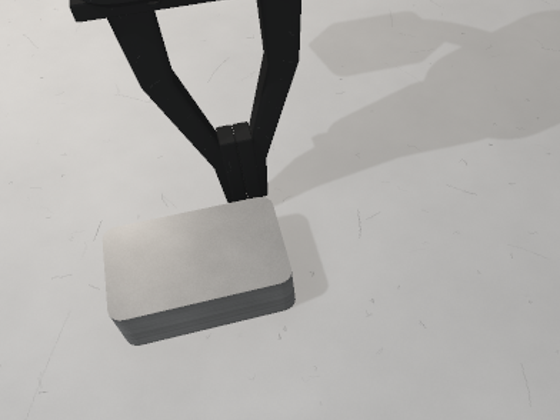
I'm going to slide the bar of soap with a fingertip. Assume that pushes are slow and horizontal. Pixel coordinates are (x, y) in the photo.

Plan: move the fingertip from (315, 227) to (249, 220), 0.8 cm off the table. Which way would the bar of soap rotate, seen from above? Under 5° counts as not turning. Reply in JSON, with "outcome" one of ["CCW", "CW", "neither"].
{"outcome": "CCW"}
